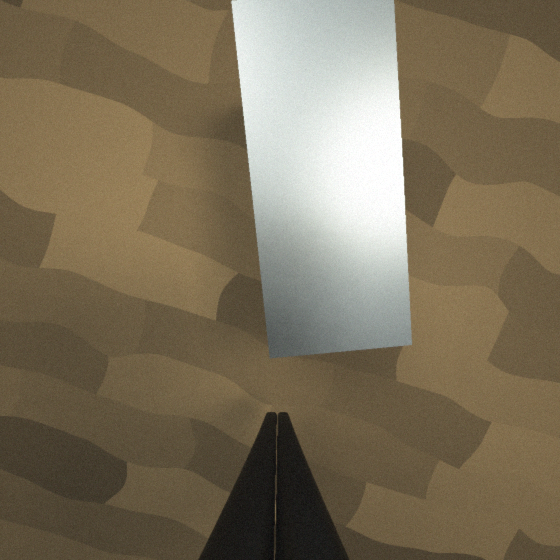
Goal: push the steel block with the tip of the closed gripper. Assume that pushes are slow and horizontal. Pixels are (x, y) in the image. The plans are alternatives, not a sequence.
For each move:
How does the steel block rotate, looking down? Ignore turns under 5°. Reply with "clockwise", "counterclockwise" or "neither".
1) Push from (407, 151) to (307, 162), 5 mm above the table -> counterclockwise
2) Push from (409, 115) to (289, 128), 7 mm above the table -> counterclockwise
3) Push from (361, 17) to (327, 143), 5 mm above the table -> neither
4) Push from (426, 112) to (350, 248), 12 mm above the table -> clockwise
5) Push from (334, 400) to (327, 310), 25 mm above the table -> neither
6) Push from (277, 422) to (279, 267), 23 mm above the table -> clockwise
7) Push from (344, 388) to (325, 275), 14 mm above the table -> neither
